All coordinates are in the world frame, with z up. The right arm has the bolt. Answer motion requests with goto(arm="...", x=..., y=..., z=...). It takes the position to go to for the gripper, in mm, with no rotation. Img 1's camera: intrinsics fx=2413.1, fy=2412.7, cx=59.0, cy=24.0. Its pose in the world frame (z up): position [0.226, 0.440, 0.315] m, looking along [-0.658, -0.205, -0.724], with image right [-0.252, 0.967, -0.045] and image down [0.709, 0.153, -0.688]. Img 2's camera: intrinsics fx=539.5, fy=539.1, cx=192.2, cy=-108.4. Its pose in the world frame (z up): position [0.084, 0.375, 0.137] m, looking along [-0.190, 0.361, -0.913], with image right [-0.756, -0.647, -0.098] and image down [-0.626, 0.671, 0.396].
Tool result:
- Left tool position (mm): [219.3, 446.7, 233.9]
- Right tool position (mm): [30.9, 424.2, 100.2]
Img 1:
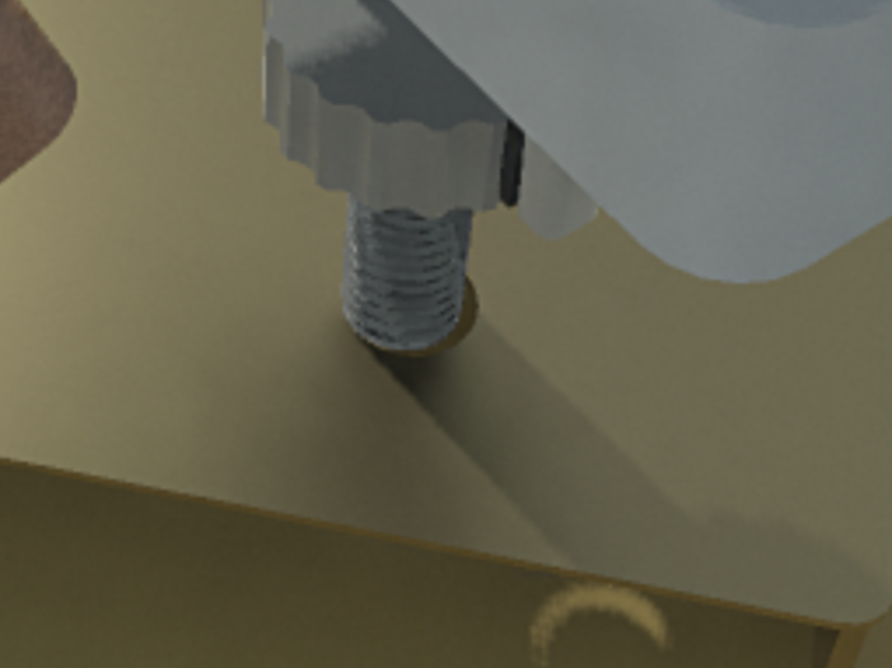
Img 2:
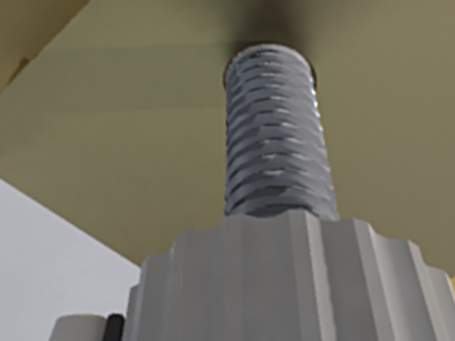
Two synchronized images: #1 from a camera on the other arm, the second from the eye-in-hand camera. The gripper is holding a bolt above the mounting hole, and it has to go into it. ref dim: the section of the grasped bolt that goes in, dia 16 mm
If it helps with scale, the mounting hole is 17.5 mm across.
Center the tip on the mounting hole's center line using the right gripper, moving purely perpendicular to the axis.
goto(arm="right", x=29.6, y=425.4, z=100.2)
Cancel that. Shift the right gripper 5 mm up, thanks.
goto(arm="right", x=30.9, y=424.2, z=105.2)
